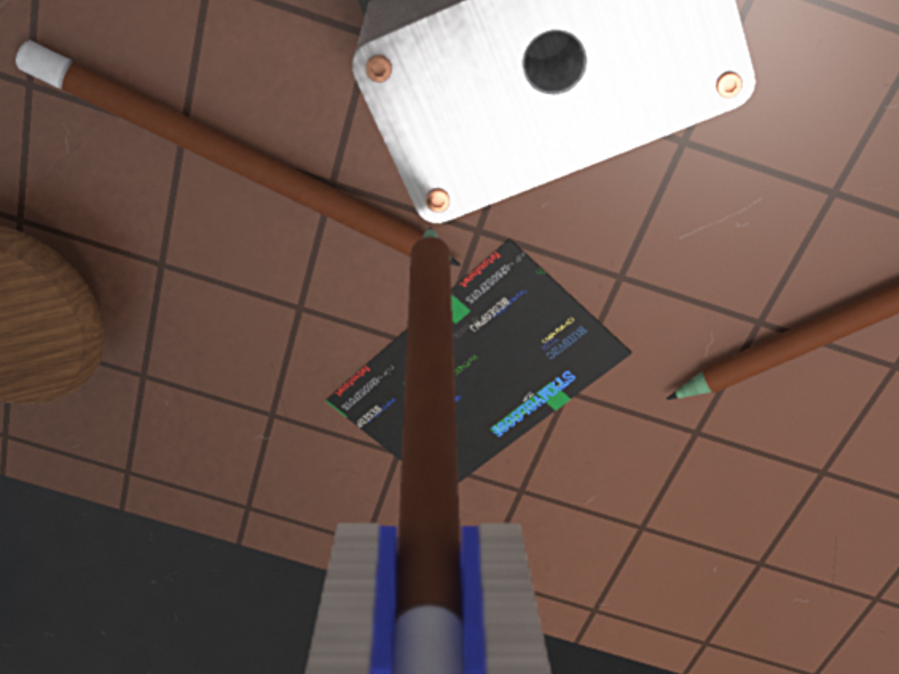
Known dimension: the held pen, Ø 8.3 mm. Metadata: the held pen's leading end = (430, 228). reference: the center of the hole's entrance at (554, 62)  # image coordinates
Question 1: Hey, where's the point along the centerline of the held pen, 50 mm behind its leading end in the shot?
(430, 339)

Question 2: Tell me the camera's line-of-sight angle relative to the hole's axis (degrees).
15.7°

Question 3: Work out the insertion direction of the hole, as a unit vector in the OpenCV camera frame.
[-0.01, -0.52, 0.85]

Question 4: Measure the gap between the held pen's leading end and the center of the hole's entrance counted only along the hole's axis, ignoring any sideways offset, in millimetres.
7 mm

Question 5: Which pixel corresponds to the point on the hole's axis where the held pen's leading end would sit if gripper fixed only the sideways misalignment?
(558, 71)

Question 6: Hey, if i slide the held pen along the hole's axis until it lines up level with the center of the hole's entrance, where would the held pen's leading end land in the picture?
(430, 216)

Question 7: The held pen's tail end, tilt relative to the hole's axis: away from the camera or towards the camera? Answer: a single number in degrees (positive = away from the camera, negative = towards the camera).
0.0

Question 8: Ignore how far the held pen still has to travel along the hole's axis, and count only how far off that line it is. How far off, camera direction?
30 mm too far from the camera.

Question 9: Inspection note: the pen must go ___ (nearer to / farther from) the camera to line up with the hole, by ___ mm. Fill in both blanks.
Nearer to, 30 mm

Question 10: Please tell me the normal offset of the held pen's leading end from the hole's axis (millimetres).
43 mm

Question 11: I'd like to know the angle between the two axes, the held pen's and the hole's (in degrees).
0.2°
